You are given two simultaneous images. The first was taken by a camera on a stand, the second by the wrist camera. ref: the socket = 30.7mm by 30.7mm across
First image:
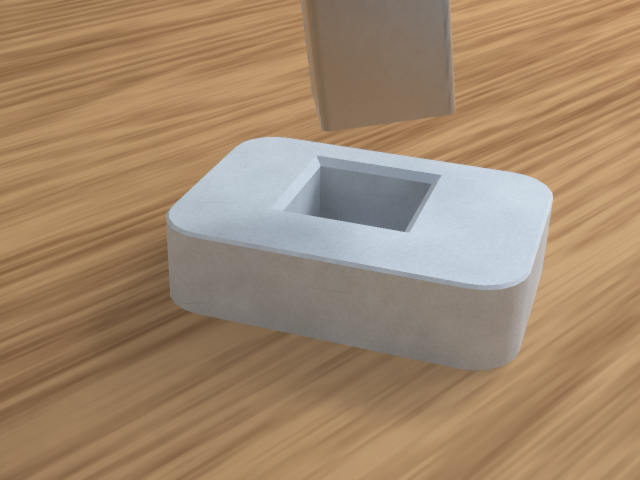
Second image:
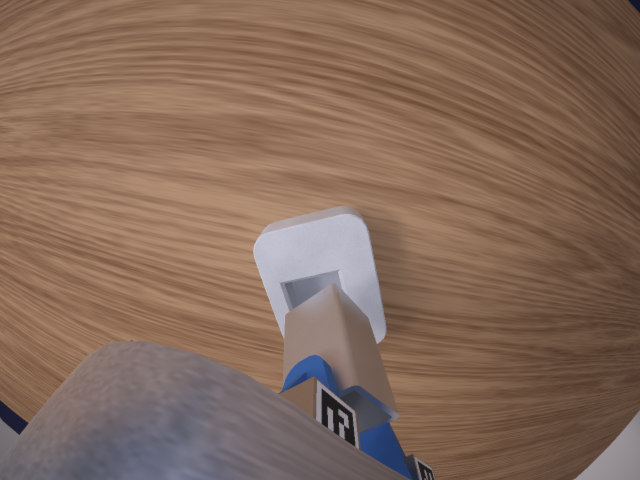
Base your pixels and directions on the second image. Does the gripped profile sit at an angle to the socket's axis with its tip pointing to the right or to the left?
Left
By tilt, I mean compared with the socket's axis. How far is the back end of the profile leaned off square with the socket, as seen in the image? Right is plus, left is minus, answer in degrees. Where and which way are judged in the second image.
5°
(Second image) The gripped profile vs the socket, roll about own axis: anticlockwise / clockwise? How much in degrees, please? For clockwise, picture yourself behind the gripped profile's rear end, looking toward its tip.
Anticlockwise, 24°
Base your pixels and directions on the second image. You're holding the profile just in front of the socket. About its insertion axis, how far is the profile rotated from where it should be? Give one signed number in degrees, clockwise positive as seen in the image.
-24°
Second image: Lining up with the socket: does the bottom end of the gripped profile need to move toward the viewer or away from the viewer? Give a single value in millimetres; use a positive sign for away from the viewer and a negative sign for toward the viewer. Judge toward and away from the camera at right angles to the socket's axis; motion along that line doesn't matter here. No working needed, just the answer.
7.3
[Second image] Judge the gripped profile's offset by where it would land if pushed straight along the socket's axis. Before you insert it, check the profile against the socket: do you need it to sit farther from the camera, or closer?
Farther
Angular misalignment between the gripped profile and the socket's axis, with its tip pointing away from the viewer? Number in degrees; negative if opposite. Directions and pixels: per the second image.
-6
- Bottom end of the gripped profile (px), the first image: [380, 99]
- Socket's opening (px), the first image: [359, 191]
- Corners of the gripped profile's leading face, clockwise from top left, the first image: [310, 86], [431, 69], [457, 113], [322, 132]
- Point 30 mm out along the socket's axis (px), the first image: [364, 77]
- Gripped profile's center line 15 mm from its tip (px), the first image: [374, 36]
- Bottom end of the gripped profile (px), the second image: [327, 318]
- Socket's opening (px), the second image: [317, 302]
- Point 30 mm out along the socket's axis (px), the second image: [316, 333]
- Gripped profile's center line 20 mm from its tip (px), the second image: [332, 348]
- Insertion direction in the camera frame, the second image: [0.01, -0.31, 0.95]
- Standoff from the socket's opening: 27.6 mm
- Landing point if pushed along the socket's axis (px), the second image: [326, 291]
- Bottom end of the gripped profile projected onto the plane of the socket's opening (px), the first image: [374, 206]
